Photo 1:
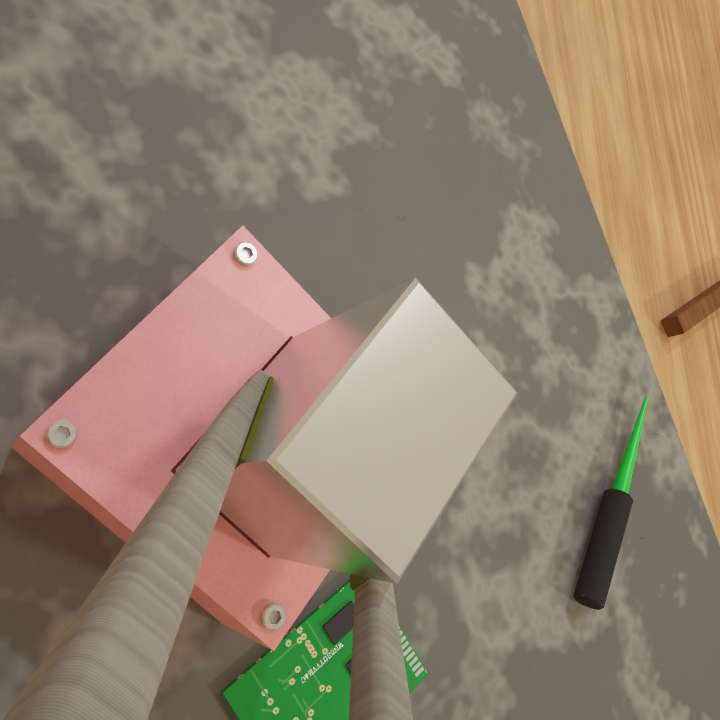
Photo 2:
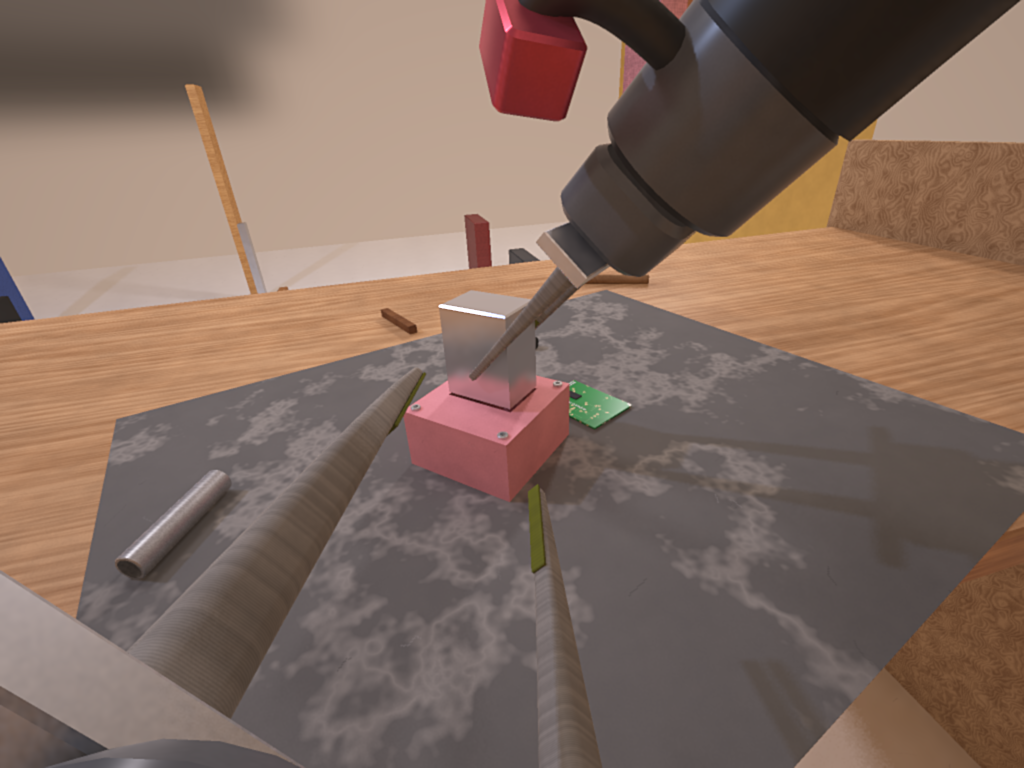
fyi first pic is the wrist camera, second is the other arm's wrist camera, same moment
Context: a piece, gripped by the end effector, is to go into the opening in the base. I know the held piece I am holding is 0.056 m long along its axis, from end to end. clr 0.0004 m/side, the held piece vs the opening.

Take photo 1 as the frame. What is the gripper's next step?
It's lined up and straight, so push it straight in.
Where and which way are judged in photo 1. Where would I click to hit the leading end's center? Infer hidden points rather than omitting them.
(281, 442)
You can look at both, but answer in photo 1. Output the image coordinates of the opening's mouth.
(280, 442)
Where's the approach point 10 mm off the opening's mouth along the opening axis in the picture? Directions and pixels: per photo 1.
(297, 440)
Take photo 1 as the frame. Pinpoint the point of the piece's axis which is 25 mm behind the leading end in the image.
(328, 435)
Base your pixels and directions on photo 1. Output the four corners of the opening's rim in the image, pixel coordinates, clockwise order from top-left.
(291, 335), (372, 419), (268, 558), (170, 470)
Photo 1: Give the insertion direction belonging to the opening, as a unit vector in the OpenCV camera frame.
[-0.49, 0.17, 0.85]
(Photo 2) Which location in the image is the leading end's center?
(493, 390)
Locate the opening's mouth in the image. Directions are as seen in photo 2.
(493, 391)
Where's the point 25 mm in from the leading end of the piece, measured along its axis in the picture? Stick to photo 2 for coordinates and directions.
(490, 352)
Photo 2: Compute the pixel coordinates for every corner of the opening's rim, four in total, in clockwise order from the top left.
(448, 394), (478, 373), (537, 388), (510, 412)
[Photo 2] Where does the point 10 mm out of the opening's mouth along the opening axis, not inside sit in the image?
(492, 377)
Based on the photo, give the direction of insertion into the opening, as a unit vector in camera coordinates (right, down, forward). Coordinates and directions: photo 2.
[0.05, 0.88, 0.48]
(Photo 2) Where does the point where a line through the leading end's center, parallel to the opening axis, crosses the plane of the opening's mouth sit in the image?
(493, 391)
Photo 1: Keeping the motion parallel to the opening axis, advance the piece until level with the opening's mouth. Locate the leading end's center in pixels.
(280, 442)
